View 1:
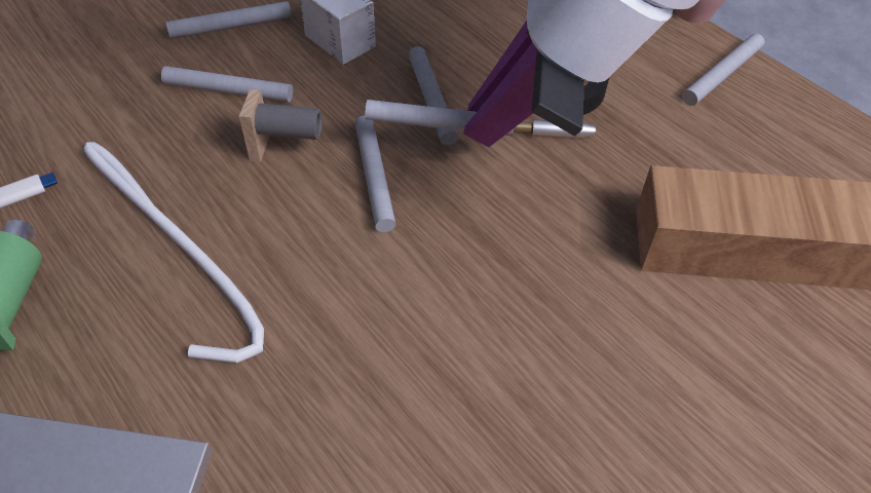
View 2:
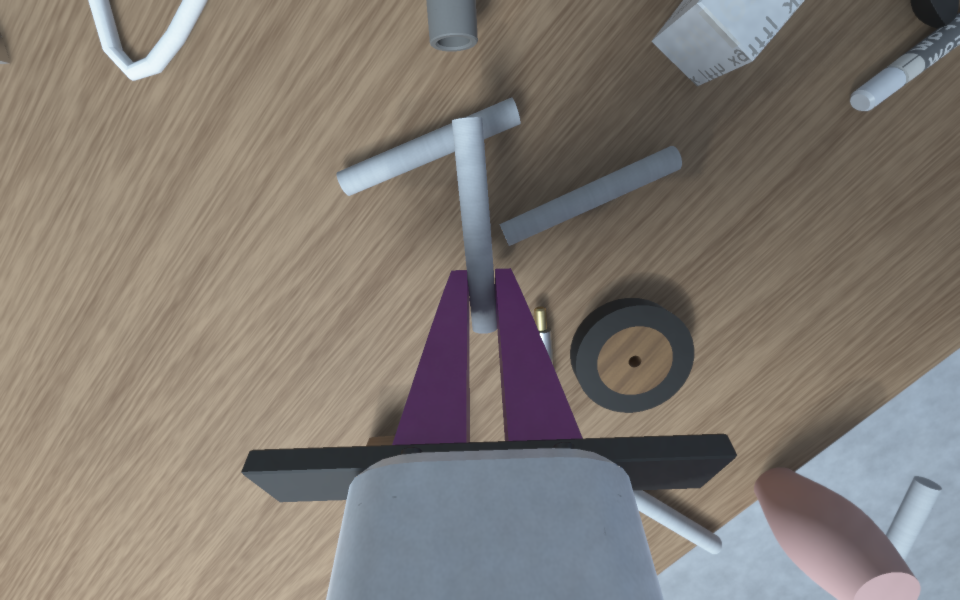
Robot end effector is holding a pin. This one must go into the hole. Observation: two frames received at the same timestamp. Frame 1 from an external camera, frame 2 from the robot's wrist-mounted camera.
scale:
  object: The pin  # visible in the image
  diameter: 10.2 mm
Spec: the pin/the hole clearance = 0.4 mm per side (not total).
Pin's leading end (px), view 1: (366, 109)
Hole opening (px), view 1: (318, 124)
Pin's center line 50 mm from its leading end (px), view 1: (463, 120)
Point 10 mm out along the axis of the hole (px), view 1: (337, 126)
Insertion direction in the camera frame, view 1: [-0.99, -0.10, 0.06]
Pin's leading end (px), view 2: (467, 119)
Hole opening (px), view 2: (453, 43)
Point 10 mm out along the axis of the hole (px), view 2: (456, 76)
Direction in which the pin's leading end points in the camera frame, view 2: [-0.08, -0.94, -0.34]
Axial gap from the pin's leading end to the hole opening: 25.3 mm
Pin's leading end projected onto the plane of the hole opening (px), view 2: (461, 30)
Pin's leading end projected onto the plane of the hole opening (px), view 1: (318, 105)

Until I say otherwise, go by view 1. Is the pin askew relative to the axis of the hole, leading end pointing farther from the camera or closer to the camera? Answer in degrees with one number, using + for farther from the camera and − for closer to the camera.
-3

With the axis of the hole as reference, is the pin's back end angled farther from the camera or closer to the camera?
Farther

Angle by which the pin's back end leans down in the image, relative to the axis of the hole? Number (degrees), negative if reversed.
1

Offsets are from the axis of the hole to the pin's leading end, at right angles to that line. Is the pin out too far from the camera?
No

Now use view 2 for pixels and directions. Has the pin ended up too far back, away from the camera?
No
